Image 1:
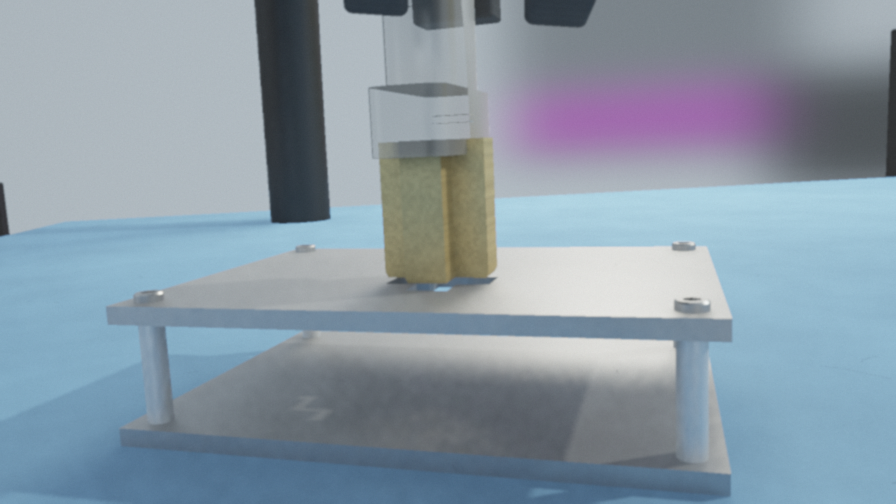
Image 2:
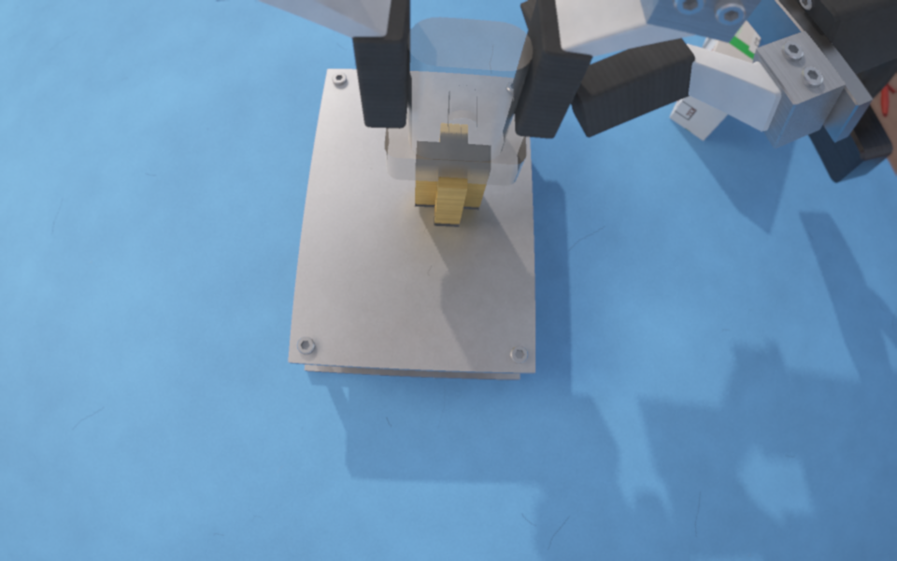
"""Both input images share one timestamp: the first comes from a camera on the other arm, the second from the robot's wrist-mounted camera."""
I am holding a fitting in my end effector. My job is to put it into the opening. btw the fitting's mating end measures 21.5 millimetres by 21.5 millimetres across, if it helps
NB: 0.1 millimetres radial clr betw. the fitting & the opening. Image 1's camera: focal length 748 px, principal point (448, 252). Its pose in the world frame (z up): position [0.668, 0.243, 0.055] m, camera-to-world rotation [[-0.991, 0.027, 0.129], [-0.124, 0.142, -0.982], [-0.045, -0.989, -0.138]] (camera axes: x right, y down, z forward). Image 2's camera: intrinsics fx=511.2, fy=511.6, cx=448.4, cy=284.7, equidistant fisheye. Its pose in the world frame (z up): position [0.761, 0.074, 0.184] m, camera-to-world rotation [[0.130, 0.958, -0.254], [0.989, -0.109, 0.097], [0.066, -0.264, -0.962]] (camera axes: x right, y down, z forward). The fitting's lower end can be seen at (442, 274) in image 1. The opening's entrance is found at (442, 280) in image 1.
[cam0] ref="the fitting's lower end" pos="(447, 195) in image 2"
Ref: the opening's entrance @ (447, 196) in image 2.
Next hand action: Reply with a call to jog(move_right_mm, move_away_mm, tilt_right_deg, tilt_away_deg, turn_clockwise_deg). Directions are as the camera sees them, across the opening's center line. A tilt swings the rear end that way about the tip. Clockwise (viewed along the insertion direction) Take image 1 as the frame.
jog(0.0, 0.0, 0, 0, 0)
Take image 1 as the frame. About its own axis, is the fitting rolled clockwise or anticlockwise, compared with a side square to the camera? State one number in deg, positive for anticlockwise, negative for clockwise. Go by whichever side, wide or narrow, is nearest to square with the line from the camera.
-17
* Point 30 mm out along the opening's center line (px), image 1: (435, 132)
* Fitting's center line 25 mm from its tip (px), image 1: (436, 151)
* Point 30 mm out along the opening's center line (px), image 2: (454, 152)
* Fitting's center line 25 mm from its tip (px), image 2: (453, 158)
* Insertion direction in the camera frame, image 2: [-0.07, 0.26, 0.96]
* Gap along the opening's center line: 1 mm
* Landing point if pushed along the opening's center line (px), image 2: (447, 196)
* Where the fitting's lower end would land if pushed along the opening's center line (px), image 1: (442, 280)
